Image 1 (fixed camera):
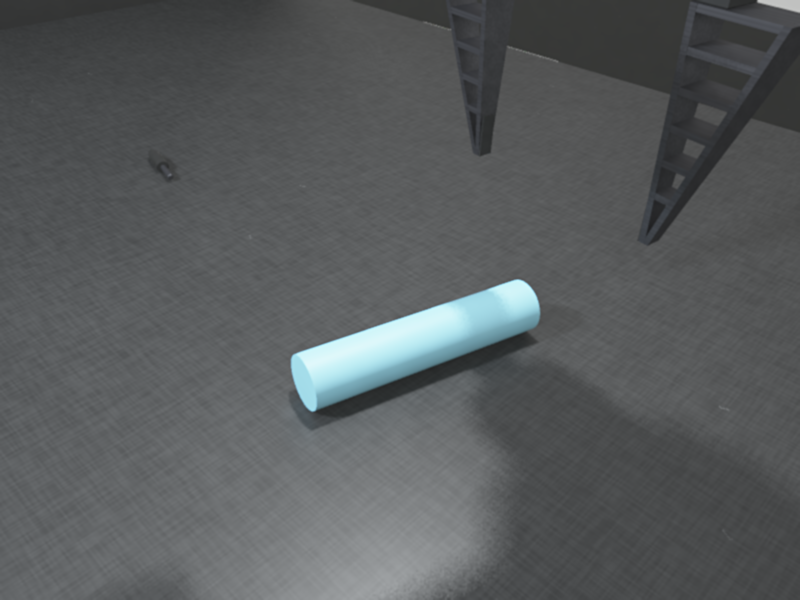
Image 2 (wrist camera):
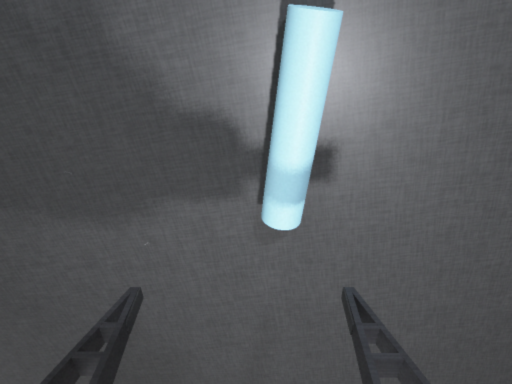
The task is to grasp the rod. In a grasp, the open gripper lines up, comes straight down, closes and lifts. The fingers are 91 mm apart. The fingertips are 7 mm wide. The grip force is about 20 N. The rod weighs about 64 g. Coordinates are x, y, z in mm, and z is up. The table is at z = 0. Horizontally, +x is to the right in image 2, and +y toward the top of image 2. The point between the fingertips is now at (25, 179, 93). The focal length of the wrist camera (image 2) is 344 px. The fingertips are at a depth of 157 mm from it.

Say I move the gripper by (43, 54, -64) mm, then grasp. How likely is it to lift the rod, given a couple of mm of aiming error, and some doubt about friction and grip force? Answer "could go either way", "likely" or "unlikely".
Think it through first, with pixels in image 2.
Open fingertips: (240, 129) and (412, 128)
Their height above the table: 29 mm
Way in: clear.
Between the pads: nothing. They close 2 mm short of it.
Answer: unlikely
